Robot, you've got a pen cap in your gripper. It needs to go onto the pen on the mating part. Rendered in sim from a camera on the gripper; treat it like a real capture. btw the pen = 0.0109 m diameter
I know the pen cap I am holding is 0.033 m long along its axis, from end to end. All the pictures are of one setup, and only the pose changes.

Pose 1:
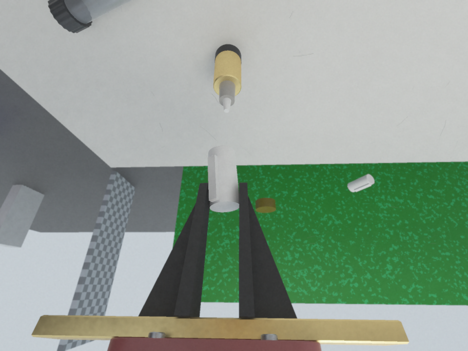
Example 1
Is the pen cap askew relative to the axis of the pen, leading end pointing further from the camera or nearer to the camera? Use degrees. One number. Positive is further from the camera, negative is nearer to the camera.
+1
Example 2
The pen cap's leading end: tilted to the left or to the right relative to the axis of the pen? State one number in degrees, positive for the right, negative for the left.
-5
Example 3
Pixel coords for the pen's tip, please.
(226, 110)
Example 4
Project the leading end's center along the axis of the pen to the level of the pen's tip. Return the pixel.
(223, 117)
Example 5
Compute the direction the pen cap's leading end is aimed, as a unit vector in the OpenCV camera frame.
[-0.08, -0.88, 0.47]

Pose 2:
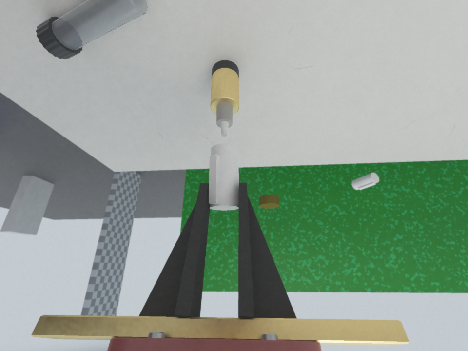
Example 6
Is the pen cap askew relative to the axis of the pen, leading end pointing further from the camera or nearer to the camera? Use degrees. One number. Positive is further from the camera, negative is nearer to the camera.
-6
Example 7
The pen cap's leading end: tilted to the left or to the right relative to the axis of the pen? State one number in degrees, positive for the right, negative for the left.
-1
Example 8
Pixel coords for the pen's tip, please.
(224, 135)
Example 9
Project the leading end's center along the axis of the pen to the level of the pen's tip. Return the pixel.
(224, 131)
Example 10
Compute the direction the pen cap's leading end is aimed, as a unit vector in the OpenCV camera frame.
[-0.01, -0.95, 0.30]
